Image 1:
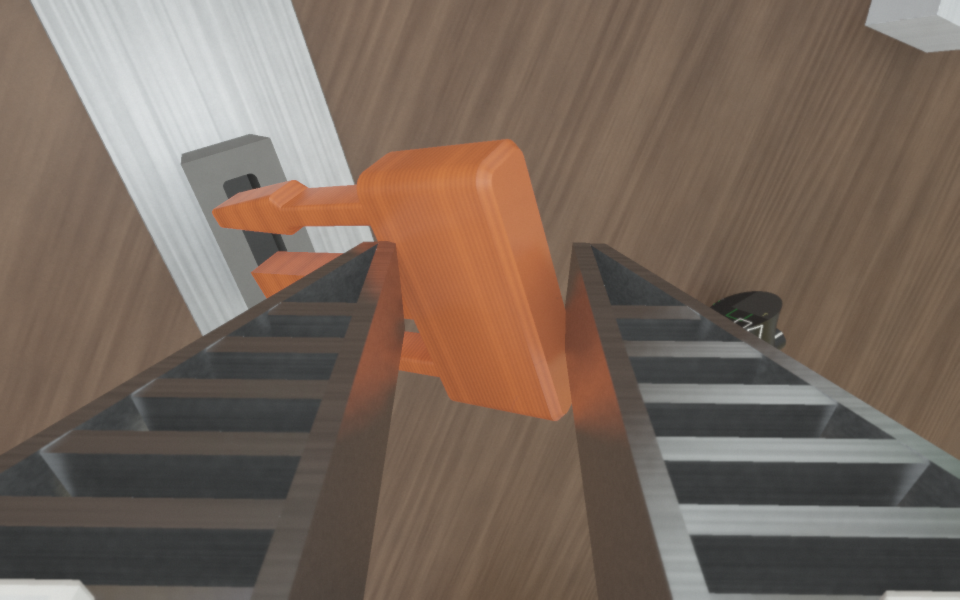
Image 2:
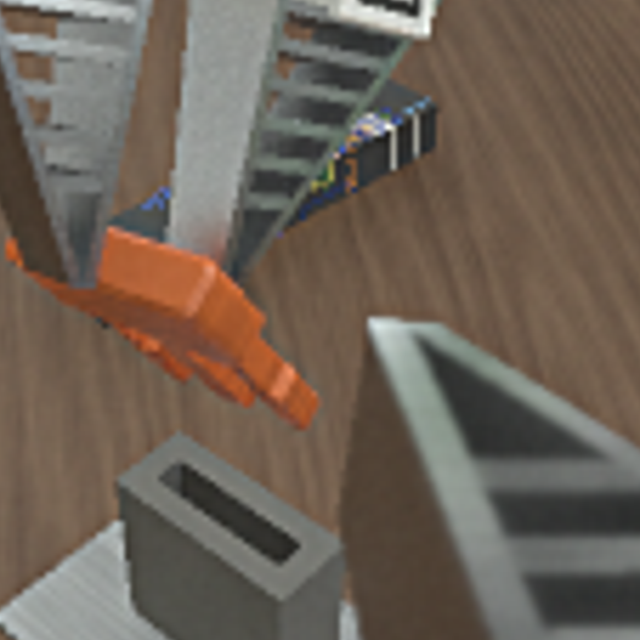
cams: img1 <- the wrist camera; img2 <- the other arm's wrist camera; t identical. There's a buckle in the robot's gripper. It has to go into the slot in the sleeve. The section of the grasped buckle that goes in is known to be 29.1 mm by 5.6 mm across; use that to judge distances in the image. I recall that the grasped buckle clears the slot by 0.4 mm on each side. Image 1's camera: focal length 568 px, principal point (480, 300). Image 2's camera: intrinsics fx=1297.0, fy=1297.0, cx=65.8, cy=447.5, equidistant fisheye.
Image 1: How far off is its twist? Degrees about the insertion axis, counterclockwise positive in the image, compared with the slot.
+8
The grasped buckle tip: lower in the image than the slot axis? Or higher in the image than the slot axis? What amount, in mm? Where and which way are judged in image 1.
2 mm higher
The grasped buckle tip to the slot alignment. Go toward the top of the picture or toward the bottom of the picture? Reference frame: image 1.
Down
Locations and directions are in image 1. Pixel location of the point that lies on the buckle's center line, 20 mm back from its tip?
(367, 283)
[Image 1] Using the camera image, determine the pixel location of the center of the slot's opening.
(269, 249)
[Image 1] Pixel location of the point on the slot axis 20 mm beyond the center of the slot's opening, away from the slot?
(284, 273)
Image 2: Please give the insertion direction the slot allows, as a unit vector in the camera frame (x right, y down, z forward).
[0.12, 0.69, 0.71]
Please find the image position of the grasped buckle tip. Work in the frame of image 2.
(244, 388)
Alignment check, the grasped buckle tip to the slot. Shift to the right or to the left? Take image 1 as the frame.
Right
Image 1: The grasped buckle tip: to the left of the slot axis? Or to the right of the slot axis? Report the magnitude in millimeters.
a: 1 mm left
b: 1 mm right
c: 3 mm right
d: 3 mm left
d
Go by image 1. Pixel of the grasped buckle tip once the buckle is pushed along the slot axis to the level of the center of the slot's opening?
(252, 242)
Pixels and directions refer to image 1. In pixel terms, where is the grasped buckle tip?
(271, 277)
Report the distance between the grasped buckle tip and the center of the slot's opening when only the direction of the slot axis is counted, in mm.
29
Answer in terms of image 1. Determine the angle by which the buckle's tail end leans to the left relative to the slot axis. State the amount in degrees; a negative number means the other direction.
-30
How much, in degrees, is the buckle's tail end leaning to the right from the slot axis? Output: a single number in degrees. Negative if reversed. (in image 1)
30
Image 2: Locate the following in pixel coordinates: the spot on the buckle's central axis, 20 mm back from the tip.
(189, 337)
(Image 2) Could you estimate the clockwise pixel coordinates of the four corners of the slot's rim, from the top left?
(154, 478), (179, 459), (304, 545), (279, 567)
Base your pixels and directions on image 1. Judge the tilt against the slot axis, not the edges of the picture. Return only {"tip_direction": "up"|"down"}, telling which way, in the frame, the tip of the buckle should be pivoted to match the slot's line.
{"tip_direction": "up"}
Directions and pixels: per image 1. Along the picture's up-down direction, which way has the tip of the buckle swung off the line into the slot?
Downward
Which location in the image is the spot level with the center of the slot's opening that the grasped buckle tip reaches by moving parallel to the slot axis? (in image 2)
(247, 510)
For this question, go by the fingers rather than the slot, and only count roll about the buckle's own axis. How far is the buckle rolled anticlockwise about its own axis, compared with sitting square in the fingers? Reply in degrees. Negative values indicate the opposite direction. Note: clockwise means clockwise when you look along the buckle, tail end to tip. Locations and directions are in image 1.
33
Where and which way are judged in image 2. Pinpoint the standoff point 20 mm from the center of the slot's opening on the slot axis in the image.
(224, 430)
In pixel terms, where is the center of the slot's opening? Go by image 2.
(227, 511)
